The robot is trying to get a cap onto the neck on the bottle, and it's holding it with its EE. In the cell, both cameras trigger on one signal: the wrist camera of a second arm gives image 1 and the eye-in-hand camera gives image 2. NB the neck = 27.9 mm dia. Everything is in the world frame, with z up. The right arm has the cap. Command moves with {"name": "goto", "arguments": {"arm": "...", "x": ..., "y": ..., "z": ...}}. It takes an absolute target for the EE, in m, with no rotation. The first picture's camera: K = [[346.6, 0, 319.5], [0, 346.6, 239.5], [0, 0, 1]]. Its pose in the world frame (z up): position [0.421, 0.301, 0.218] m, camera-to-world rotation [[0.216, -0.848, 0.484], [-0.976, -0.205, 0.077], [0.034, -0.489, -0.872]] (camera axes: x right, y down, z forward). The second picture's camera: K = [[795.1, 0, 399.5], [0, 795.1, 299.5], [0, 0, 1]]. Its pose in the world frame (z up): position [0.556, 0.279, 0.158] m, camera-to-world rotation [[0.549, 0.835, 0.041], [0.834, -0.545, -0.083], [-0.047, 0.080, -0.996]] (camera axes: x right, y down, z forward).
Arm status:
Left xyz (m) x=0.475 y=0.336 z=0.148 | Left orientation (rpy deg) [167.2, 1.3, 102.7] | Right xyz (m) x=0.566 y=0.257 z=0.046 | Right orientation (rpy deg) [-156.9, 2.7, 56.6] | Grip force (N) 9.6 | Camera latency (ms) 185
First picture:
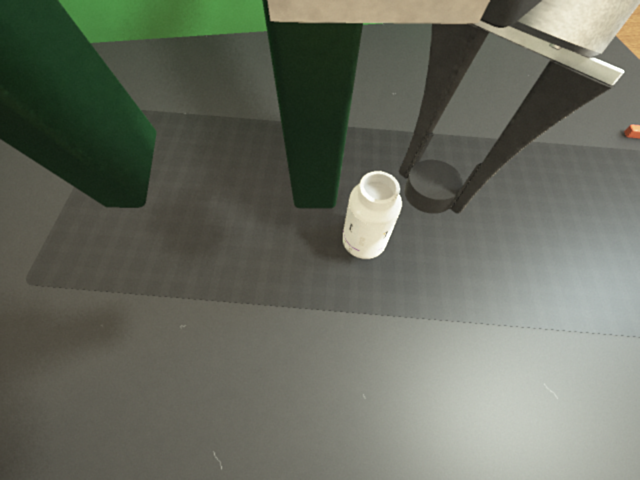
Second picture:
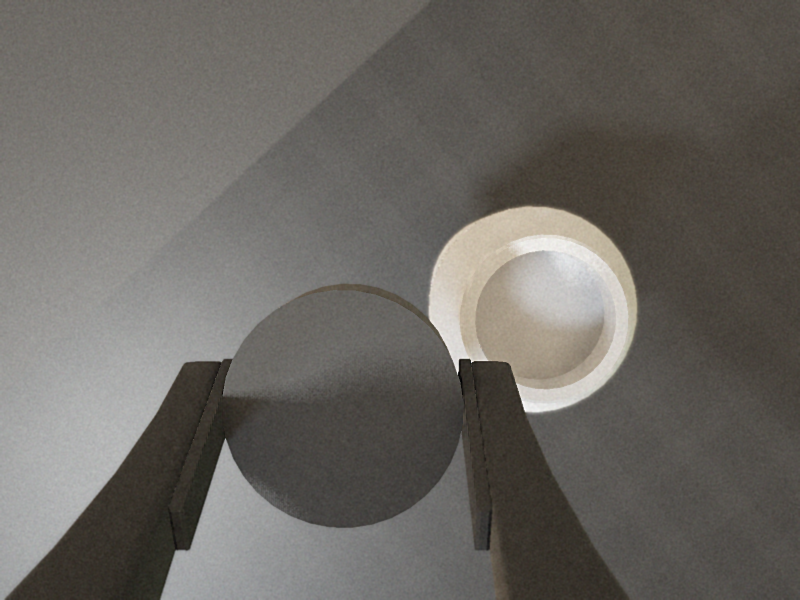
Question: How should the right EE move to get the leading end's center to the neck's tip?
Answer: {"name": "goto", "arguments": {"arm": "right", "x": 0.575, "y": 0.288, "z": 0.032}}
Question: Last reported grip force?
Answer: 9.6 N
